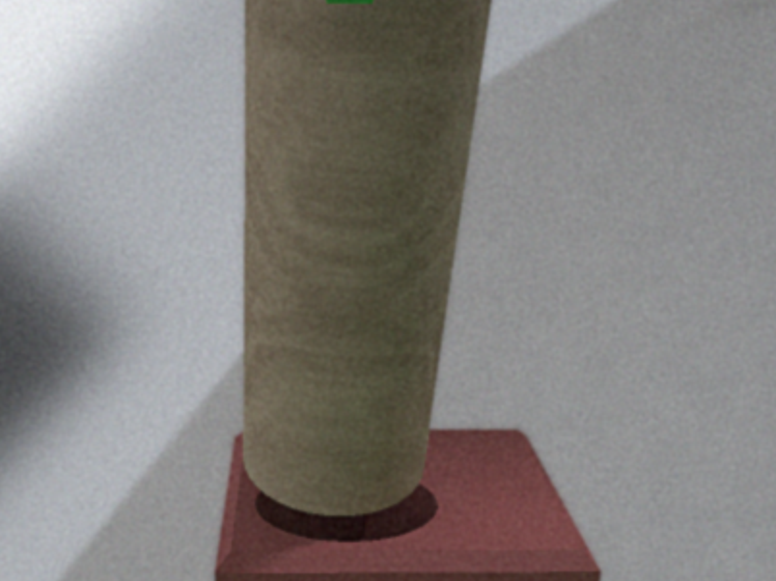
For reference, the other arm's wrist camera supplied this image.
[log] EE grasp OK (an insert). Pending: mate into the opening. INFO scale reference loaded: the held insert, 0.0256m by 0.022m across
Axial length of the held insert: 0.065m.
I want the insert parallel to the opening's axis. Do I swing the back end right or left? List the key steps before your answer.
Tip at (333, 457)
30 mm back along its center line: (351, 223)
If it were straight, that would be at (336, 200)
The difference has a component of 14.7 px right
At about 9.45 px/mm, that's 14.7 / 9.45 = 1.6 mm
Its back end leans asin(1.6 / 30) = 3° that way, so its tip points left
Answer: left

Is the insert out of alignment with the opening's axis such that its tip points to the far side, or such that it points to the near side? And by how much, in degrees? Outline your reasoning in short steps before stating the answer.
If it were straight, the insert would be seen about 68° from end-on
It's seen about 53° from end-on
Its back end leans 68 - 53 = 15° to the near side, so its tip points to the far side
Answer: 15 degrees to the far side

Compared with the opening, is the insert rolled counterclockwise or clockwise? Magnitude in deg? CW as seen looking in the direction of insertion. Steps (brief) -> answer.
Across its tip, its midline runs from (244, 448) to (423, 466)
Matched to the opening, that would run from (244, 454) to (423, 460)
So it's rolled about 6° clockwise
Answer: 6 degrees clockwise
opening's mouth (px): (346, 502)
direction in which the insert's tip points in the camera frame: [-0.05, 0.74, 0.67]
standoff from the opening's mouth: 5.3 mm
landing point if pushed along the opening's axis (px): (333, 497)
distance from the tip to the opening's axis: 2.1 mm
